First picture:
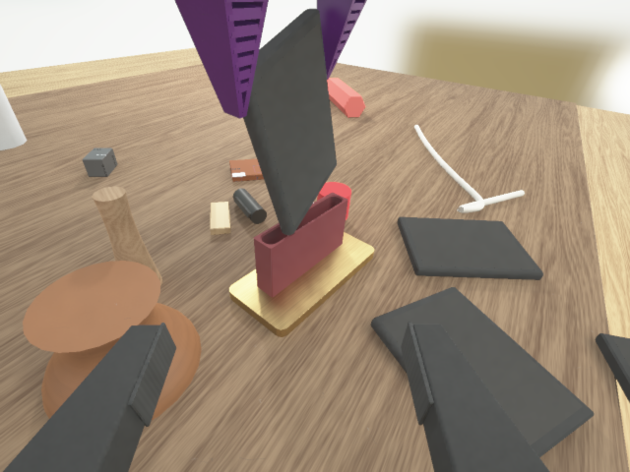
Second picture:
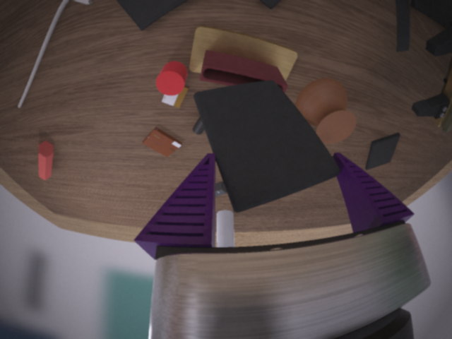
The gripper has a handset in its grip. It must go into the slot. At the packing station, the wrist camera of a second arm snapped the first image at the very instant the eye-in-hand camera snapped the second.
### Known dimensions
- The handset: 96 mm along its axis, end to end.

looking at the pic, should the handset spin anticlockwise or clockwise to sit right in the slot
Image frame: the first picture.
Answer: clockwise
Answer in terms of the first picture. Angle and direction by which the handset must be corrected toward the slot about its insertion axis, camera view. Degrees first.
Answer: 14° clockwise
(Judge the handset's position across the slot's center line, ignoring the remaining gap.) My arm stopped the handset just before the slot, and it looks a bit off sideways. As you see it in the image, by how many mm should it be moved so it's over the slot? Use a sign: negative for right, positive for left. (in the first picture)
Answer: +3.4 mm
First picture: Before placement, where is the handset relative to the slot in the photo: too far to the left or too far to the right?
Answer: It's too far to the right.
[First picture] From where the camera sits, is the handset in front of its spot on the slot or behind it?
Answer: behind
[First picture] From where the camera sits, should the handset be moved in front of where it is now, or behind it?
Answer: in front
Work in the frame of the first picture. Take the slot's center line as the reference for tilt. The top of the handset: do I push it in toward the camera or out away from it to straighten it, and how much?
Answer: Out away from the camera, 14 degrees
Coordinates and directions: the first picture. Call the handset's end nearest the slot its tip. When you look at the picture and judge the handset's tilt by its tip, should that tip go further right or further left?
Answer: The tip should go further left.
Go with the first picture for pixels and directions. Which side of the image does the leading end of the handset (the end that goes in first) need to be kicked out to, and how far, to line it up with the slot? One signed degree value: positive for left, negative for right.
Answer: 11°
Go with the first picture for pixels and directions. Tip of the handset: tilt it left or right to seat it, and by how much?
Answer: Left by 11°
